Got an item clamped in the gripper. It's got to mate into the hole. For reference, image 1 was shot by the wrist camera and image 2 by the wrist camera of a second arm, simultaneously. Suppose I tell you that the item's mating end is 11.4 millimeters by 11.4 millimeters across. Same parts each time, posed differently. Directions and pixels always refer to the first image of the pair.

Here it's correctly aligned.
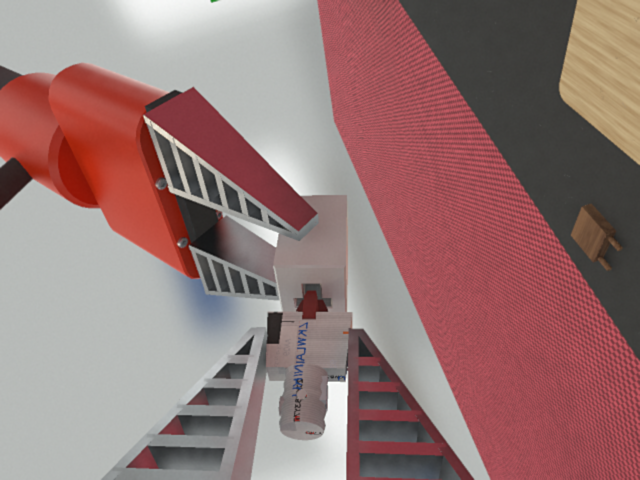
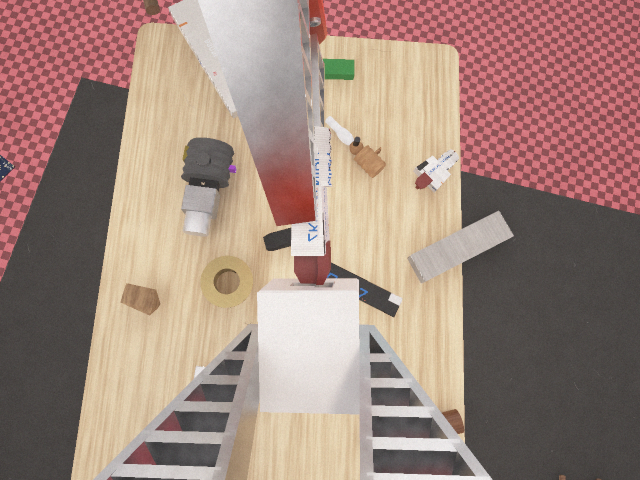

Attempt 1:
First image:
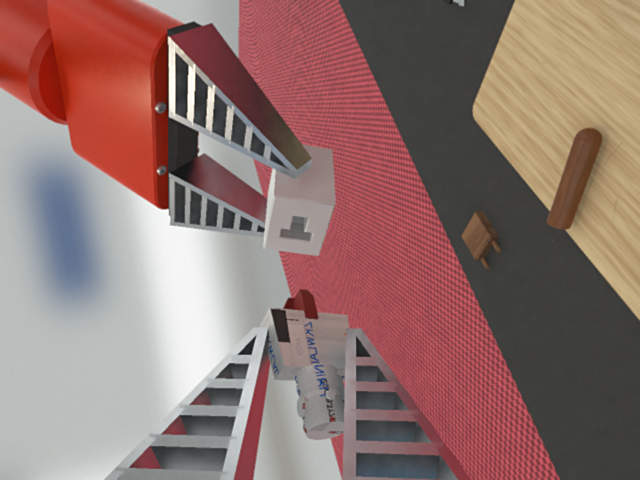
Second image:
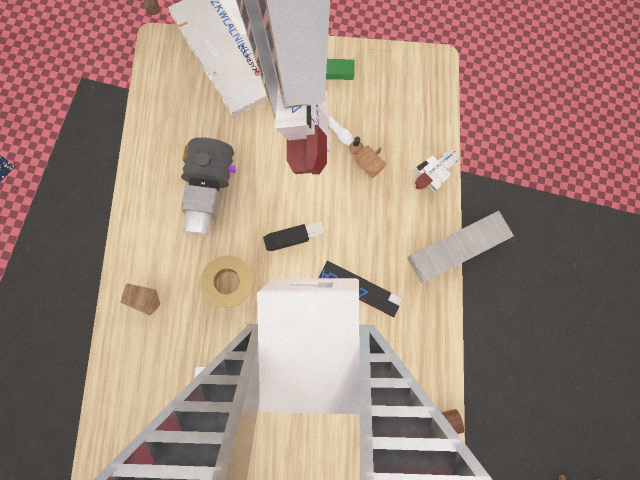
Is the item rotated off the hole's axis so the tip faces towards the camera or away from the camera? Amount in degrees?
Towards, 1.4°

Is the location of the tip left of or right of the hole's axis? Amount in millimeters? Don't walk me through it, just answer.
Right, 1.1 mm
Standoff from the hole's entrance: 36.1 mm

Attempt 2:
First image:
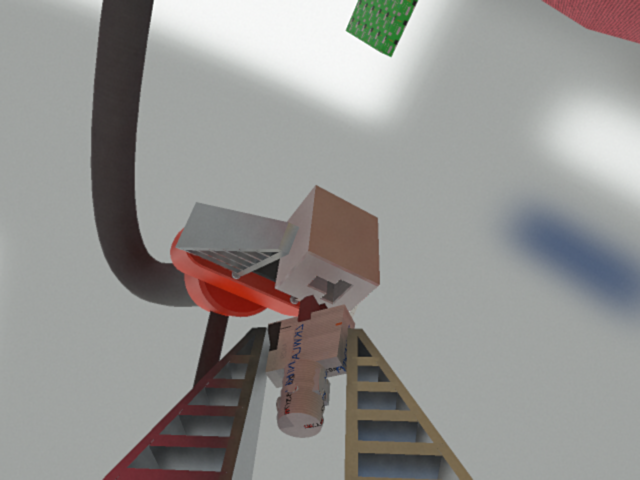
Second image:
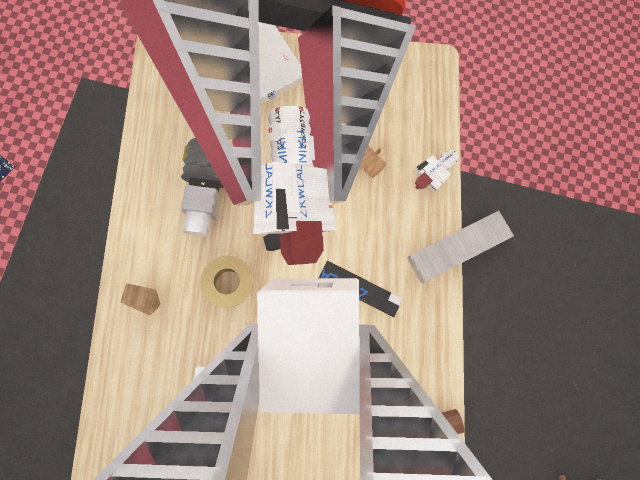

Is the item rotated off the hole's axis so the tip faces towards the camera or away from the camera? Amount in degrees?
Away, 6.8°

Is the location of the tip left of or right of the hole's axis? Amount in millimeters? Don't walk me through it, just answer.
Left, 4.7 mm
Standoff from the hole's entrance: 6.8 mm
